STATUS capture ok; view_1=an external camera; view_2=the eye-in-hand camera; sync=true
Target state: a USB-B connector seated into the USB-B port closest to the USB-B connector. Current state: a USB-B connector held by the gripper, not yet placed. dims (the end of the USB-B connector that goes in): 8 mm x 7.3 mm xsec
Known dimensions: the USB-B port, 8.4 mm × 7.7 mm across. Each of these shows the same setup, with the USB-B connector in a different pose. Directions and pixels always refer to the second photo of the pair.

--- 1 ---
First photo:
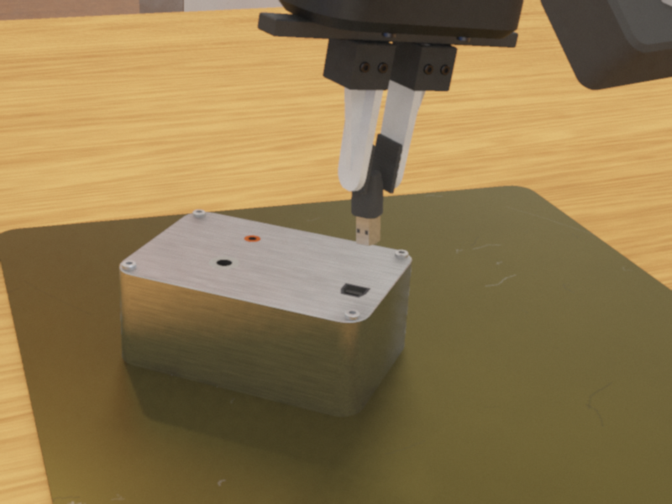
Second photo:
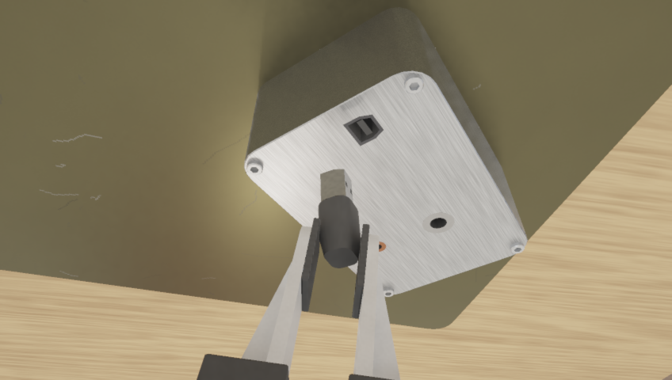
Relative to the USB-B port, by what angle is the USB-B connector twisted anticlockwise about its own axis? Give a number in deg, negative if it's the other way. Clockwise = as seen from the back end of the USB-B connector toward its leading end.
-9
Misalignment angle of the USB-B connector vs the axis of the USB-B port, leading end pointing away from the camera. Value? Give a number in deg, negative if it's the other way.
-2
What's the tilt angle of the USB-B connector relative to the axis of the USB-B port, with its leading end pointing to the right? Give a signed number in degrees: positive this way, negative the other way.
-2
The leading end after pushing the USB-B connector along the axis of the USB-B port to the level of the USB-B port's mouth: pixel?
[336, 142]
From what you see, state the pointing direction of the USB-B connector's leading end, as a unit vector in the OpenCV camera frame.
[-0.04, -0.75, 0.67]
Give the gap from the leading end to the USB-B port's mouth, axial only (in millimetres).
16.7

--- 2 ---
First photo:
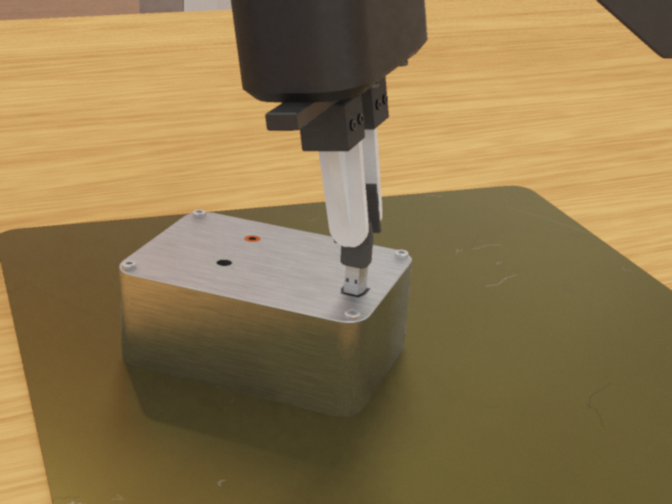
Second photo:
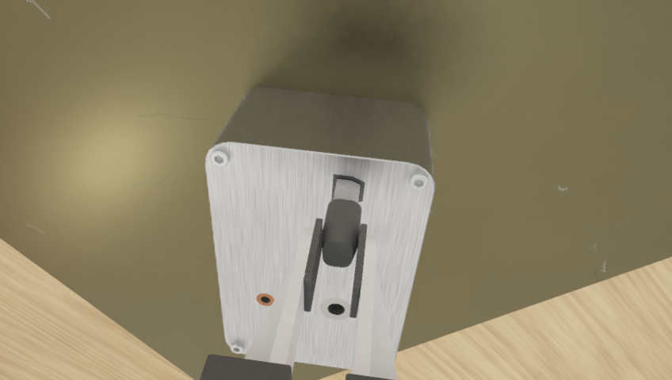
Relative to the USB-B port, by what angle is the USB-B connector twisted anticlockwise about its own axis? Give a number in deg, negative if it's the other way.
0
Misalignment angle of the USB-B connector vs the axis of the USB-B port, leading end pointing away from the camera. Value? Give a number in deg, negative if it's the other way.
0
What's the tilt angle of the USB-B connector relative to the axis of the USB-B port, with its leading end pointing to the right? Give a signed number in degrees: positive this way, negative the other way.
0
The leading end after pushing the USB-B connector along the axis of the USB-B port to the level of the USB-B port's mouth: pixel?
[348, 190]
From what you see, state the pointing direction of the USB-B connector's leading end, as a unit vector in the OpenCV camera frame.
[0.11, -0.58, 0.81]
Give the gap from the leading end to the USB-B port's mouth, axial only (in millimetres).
0.1

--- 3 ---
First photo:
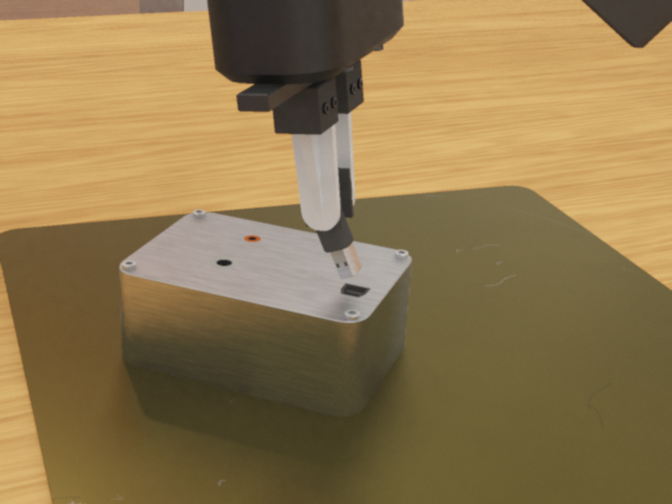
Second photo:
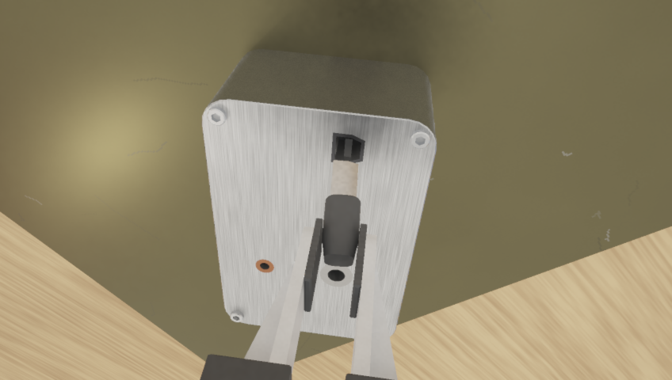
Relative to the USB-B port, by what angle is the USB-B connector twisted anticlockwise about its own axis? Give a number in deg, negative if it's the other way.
0
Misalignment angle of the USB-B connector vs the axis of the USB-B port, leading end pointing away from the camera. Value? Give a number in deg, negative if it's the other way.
-24
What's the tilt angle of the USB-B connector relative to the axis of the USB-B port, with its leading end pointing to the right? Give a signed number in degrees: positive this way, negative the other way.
-5
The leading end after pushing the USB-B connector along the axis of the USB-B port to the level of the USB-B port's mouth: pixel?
[347, 154]
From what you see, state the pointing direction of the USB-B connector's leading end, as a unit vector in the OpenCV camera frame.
[0.07, -0.87, 0.48]
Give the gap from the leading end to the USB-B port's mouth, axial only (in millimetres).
7.0
